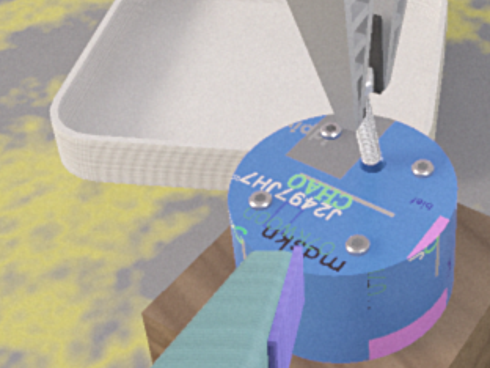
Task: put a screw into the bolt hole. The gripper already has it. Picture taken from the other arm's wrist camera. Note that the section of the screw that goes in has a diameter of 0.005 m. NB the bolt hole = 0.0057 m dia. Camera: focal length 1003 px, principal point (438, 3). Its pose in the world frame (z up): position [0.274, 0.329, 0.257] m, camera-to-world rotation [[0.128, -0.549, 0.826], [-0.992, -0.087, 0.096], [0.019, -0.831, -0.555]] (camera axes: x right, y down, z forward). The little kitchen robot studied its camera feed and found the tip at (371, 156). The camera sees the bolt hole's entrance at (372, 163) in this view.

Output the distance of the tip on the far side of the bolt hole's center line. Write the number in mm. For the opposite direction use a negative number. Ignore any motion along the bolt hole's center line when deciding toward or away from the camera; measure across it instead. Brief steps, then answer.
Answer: Tip at (371, 156), bolt hole at (372, 163)
Gap along the axis ≈ 2.3 mm
Pushed straight in, it lands at (371, 163)
Its miss has a component of 0.3 px further from the camera
Scale that way ≈ 2.72 px/mm
Offset = 0.3 / 2.72 = 0.1 mm
Answer: 0.1

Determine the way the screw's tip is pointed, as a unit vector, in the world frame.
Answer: [0.25, -0.05, -0.97]

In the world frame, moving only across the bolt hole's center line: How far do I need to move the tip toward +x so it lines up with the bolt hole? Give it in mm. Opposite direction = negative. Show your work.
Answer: Move to the right ≈ 0.3 mm, along [0.20, -0.98, 0.00]
Move further from the camera ≈ -0.1 mm, along [0.98, 0.20, 0.00]
x: 0.3 × 0.2 + -0.1 × 0.98 = 0.0 mm
Answer: 0.0

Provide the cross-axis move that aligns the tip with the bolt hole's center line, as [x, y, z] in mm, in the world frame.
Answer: [-0.1, -0.3, 0.0]

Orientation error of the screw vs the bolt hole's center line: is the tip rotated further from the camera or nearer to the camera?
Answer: further

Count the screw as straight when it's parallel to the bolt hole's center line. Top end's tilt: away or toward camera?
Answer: toward

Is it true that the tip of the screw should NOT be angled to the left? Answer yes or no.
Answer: no

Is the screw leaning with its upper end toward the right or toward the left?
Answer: Its upper end is leaning toward the left.

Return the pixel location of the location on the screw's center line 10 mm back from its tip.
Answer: (366, 134)

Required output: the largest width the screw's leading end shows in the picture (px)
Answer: 19

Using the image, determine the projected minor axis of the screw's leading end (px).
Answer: 16

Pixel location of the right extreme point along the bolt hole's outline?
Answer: (383, 163)

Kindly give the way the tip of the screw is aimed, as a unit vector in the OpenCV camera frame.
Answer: [0.07, 0.67, 0.74]

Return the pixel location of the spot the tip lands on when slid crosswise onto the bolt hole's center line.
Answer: (372, 157)

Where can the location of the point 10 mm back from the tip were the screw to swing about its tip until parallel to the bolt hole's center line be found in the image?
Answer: (370, 126)
